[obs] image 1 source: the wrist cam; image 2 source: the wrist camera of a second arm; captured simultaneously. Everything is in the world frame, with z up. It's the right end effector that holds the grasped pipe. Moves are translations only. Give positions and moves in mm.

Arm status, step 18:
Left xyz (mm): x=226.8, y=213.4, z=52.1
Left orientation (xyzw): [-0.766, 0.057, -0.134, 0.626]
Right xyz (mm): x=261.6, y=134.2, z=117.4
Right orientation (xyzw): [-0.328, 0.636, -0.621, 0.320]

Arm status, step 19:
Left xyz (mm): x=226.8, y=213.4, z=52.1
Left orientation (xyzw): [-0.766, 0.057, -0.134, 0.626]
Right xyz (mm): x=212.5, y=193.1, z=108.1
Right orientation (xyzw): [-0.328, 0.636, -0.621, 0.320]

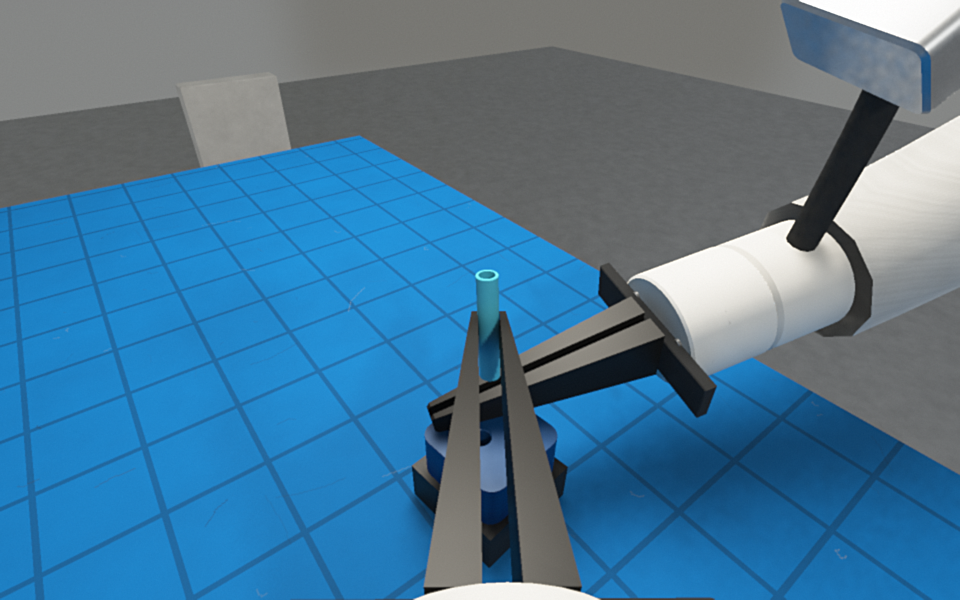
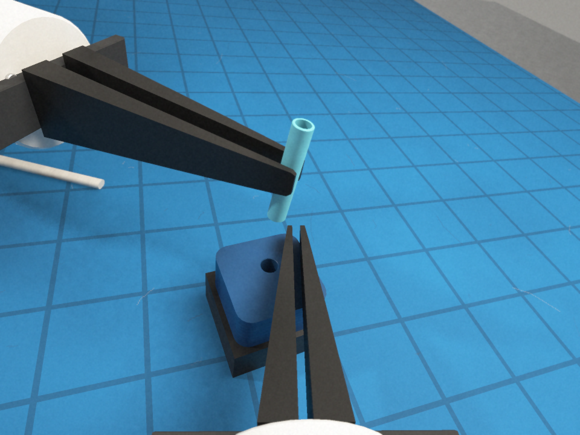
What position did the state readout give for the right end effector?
x=212.5, y=193.1, z=108.1

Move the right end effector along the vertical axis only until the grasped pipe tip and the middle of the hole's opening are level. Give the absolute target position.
x=212.5, y=193.1, z=69.2

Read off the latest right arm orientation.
[-0.328, 0.636, -0.621, 0.320]
